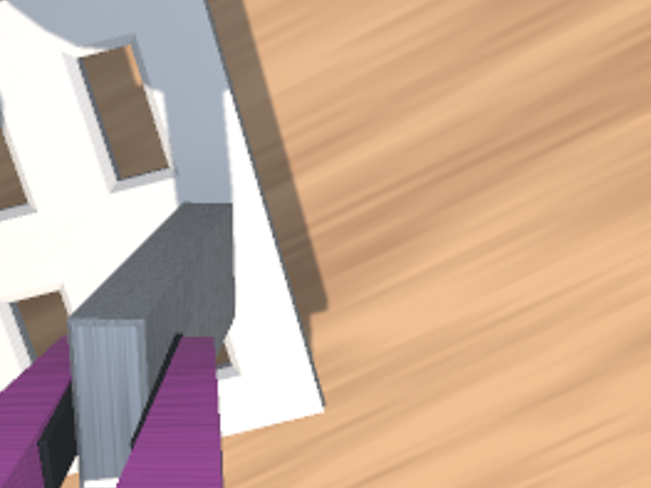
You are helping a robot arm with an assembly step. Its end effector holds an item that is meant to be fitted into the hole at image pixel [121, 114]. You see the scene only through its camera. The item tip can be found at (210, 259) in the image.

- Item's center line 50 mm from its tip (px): (157, 338)
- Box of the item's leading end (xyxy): [188, 205, 232, 311]
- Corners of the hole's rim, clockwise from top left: (73, 58), (128, 44), (167, 169), (115, 182)
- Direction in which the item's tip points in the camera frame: [-0.05, -0.29, 0.96]

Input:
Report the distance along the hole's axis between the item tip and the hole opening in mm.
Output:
Can't tell exactly when looking along the axis: roughly 0 to 8 mm. A side view would settle it.
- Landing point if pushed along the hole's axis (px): (211, 257)
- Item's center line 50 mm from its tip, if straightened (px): (157, 338)

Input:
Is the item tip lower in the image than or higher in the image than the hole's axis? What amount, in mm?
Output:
Lower, 26.4 mm

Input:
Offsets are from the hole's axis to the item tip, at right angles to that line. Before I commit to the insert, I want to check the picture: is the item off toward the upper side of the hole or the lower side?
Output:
It's off toward the lower side in the picture.

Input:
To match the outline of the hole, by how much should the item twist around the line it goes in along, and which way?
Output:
Anticlockwise, 15°.
